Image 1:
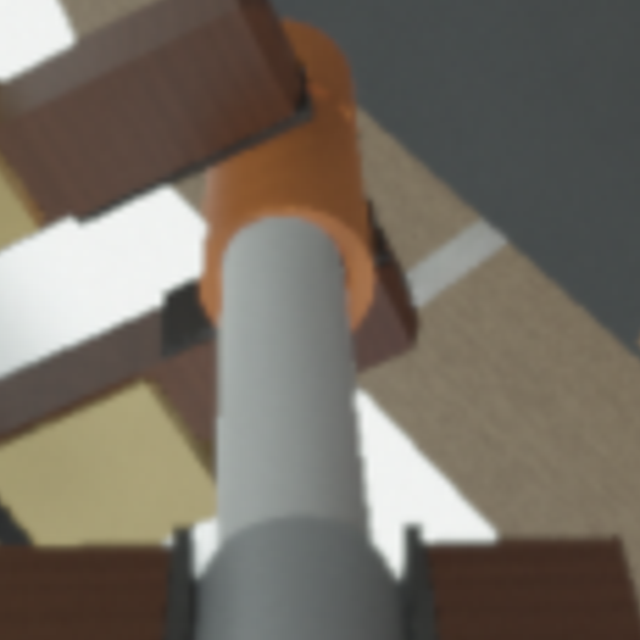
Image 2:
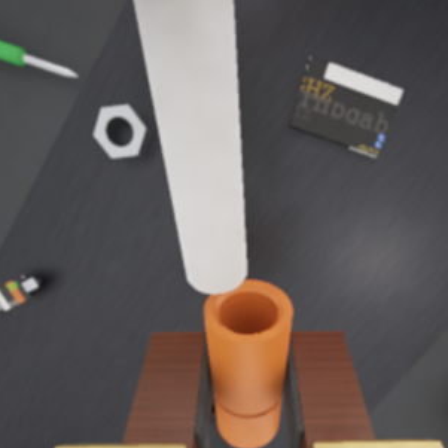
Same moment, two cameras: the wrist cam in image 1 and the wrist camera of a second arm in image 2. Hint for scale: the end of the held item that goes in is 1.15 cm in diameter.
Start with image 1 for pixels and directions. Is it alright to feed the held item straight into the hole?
No. Swing the held item's back end 3° away from the camera, pivoting on its tip. Shift the held item 6.5 mm away from the camera. Then guide it straight in.
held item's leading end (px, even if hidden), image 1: (282, 265)
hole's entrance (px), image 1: (286, 284)
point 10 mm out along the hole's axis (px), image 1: (288, 340)
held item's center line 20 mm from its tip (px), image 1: (288, 383)
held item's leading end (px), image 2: (217, 276)
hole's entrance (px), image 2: (248, 308)
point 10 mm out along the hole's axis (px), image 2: (248, 270)
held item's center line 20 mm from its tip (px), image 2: (205, 176)
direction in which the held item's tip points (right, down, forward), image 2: [0.03, 0.73, 0.68]
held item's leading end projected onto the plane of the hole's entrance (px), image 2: (219, 300)
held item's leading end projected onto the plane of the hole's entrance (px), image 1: (282, 229)

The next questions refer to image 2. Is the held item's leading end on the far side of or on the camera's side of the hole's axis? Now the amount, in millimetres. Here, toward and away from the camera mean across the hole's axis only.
2.7 mm to the far side
